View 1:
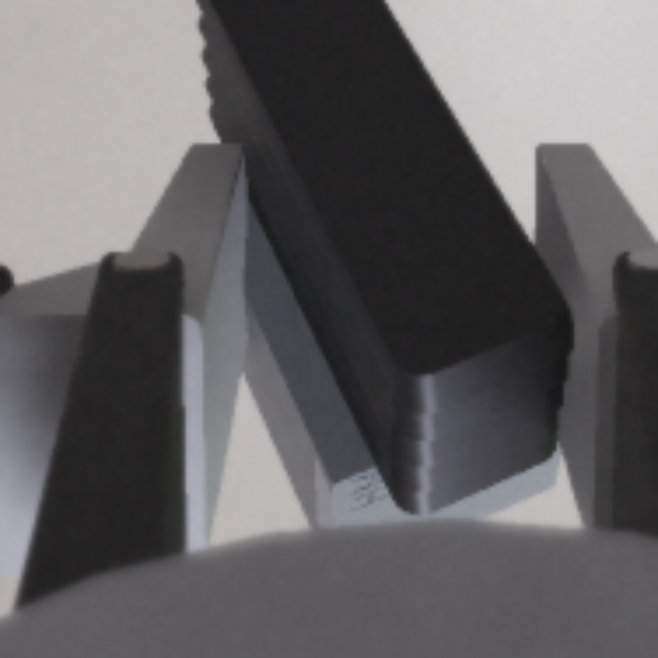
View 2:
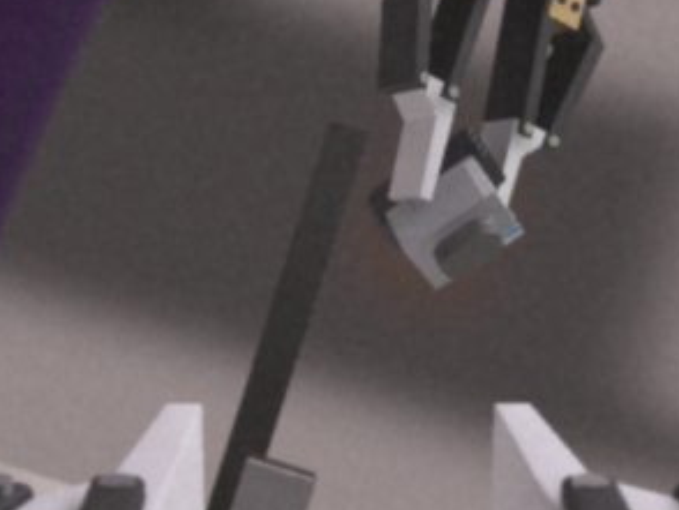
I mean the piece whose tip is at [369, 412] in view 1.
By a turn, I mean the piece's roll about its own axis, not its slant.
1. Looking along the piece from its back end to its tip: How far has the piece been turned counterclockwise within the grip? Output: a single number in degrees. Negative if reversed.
24
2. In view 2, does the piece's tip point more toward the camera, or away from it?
toward
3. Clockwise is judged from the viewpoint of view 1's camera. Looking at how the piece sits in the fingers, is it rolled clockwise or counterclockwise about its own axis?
counterclockwise
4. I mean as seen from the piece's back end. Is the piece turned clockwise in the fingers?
no
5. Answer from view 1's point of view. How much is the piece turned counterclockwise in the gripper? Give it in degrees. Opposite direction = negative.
24
